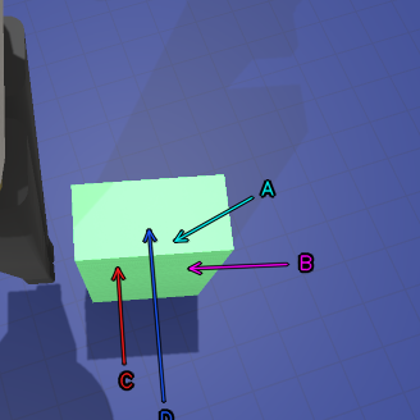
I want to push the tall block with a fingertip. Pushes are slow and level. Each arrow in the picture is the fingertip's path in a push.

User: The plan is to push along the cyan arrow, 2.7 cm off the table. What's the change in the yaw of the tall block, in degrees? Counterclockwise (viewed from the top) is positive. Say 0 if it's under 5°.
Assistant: 0
